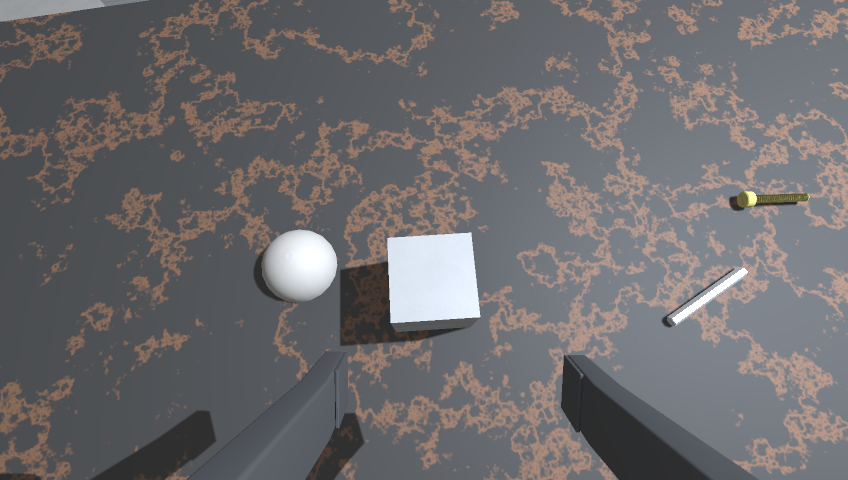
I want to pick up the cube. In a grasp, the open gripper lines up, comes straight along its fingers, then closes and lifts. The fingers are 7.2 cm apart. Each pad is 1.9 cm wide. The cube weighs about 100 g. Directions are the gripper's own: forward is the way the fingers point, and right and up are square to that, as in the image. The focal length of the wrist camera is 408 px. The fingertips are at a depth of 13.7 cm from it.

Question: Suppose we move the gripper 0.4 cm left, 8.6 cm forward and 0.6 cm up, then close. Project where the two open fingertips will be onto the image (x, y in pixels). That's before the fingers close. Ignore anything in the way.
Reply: [371, 295] and [504, 297]

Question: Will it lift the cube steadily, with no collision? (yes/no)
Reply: no

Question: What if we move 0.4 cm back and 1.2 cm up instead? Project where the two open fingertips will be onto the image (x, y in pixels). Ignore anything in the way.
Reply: [345, 348] and [568, 351]

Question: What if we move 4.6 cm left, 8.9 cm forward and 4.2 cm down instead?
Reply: [298, 375] and [425, 377]
